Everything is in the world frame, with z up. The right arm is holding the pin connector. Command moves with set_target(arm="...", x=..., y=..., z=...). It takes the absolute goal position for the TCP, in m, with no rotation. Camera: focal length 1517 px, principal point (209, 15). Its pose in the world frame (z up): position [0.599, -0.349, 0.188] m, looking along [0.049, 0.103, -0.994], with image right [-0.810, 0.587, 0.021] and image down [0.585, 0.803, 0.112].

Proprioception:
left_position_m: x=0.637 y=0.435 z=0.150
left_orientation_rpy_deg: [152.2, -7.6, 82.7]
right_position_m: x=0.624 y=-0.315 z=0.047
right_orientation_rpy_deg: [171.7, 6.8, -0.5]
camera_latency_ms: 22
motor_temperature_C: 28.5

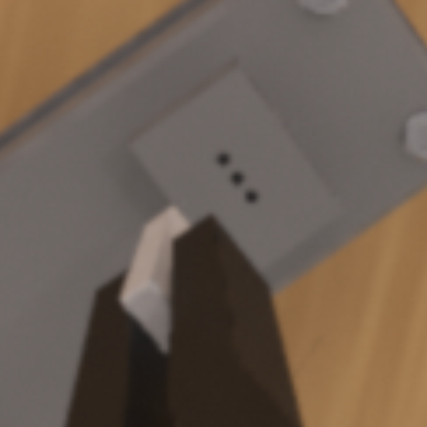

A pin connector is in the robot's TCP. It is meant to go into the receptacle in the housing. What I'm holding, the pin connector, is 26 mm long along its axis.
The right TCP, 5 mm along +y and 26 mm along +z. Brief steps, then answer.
Now at x=0.624 y=-0.315 z=0.047
Move by x=0.000 y=0.005 z=0.026
x: 0.624 + 0.000 = 0.624
y: -0.315 + 0.005 = -0.310
z: 0.047 + 0.026 = 0.073
Answer: set_target(arm="right", x=0.624, y=-0.310, z=0.073)
